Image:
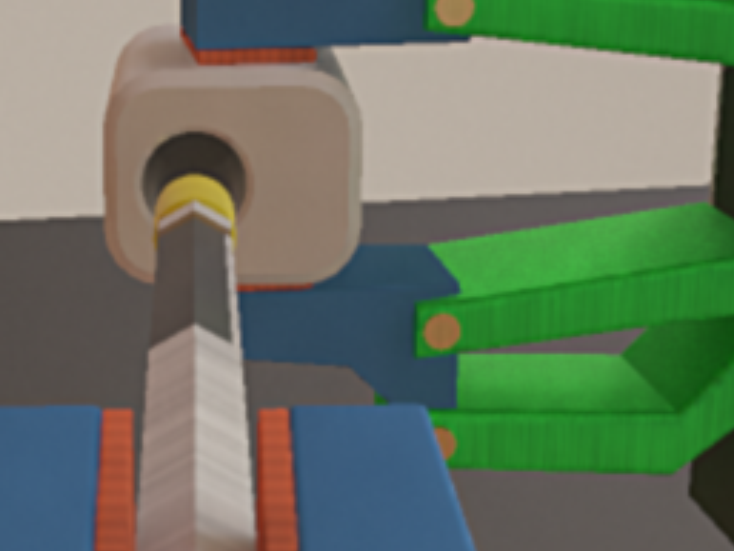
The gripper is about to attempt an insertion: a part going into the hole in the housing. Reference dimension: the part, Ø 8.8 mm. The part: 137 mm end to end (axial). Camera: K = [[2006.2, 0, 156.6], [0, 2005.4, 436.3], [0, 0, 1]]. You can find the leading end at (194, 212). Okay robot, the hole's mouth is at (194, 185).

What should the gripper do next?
It's lined up and straight, so push it straight in.
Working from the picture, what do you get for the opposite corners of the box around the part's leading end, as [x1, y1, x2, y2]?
[164, 182, 224, 241]
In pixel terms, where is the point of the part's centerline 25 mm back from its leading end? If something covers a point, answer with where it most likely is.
(194, 267)
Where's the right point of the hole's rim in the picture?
(247, 185)
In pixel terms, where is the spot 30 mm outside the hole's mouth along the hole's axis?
(194, 245)
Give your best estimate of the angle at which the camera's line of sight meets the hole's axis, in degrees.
12
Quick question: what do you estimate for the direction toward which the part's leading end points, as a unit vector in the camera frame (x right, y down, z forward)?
[0.02, -0.33, 0.94]
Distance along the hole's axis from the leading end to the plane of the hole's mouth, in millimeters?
Hard to tell when looking along the axis: about 8 to 34 mm. A look from the side would settle it.
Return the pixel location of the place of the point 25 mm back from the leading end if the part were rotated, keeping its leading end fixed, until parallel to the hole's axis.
(194, 267)
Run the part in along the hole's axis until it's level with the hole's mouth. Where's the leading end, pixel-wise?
(194, 184)
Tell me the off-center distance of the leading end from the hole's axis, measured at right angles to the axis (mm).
0
